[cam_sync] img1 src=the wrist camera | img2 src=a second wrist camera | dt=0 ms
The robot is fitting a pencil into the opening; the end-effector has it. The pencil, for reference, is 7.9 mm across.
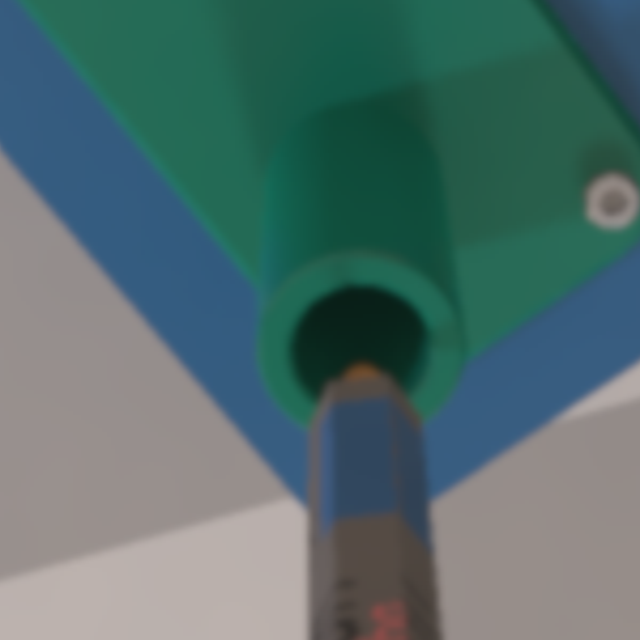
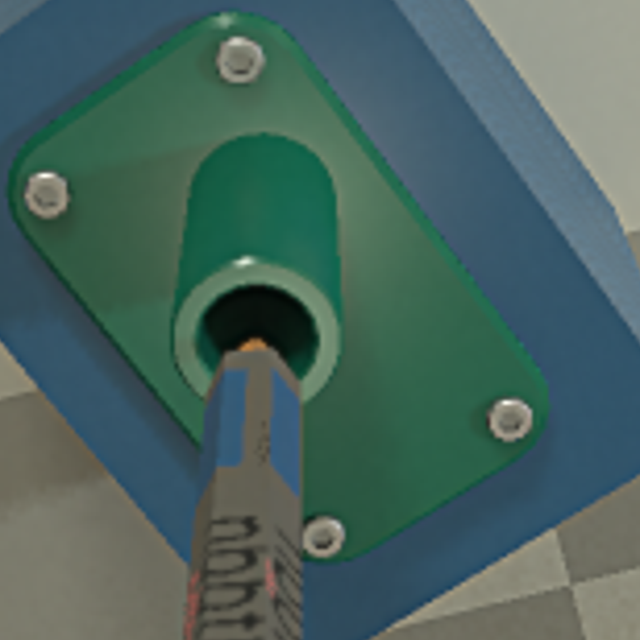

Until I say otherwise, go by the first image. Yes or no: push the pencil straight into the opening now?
Yes. It's lined up and straight, so push it straight in.
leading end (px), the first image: [362, 368]
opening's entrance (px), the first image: [361, 350]
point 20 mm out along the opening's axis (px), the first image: [366, 465]
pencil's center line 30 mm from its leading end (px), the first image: [371, 555]
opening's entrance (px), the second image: [256, 340]
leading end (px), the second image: [255, 342]
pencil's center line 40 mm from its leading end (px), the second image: [245, 562]
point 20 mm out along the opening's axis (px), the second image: [252, 438]
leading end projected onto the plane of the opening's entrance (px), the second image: [256, 334]
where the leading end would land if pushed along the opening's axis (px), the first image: [362, 358]
